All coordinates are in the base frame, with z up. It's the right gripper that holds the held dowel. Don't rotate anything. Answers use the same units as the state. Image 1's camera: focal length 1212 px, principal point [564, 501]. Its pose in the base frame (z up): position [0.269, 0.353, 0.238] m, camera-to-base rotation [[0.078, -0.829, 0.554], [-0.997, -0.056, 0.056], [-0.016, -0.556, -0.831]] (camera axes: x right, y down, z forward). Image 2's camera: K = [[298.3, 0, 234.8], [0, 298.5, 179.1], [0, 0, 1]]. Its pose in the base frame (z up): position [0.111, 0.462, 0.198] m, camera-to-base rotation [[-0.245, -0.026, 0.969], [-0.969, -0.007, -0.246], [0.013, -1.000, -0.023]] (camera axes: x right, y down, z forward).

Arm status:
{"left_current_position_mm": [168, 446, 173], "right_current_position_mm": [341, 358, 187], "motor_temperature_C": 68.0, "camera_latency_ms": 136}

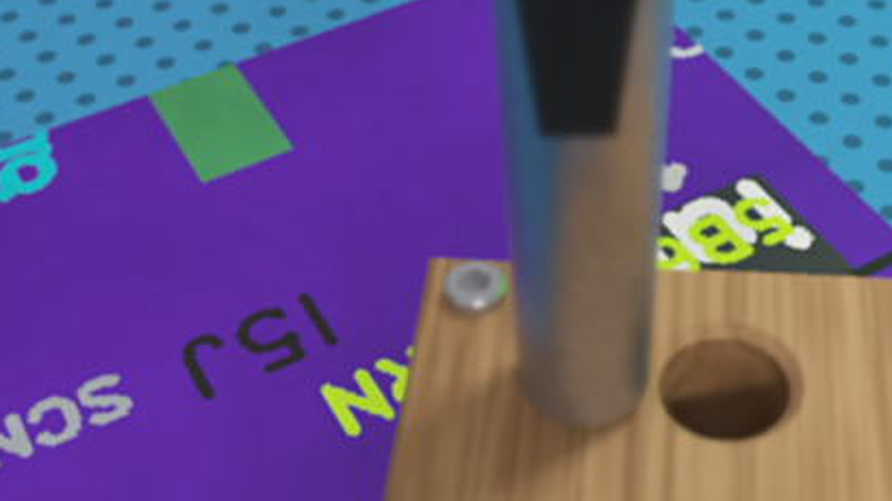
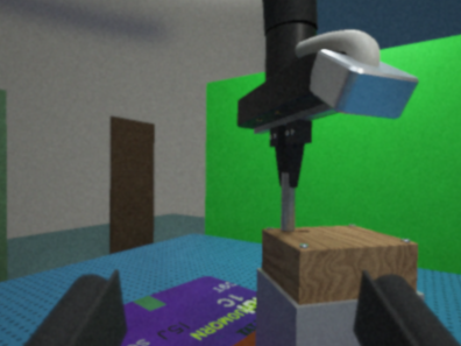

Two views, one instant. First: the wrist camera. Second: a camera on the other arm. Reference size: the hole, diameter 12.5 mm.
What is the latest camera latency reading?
136 ms
